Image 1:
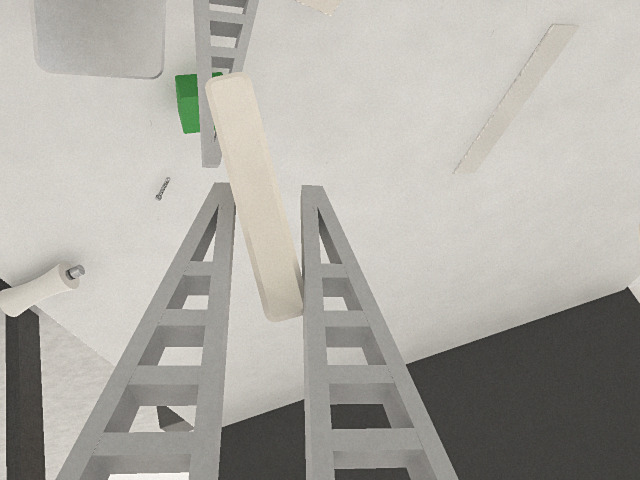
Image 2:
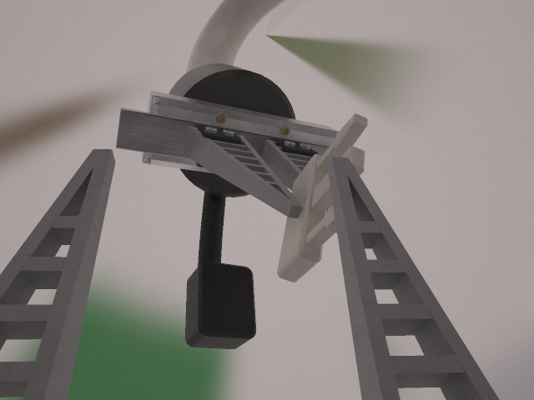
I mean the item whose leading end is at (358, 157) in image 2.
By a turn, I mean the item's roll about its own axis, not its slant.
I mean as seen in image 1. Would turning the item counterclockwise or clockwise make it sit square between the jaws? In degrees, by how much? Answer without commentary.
16° clockwise
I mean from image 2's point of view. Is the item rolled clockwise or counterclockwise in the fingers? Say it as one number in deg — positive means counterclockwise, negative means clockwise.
-16
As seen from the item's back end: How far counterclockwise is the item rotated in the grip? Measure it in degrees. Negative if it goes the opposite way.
+16
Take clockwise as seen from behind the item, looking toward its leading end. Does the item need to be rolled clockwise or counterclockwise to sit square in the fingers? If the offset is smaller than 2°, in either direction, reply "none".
Clockwise
